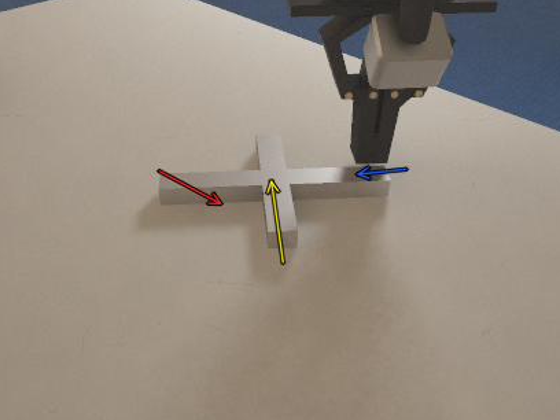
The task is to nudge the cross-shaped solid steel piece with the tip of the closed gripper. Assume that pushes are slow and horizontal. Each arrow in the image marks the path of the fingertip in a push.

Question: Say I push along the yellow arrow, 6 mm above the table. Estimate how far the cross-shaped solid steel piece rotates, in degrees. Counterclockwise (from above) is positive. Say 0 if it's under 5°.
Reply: 0
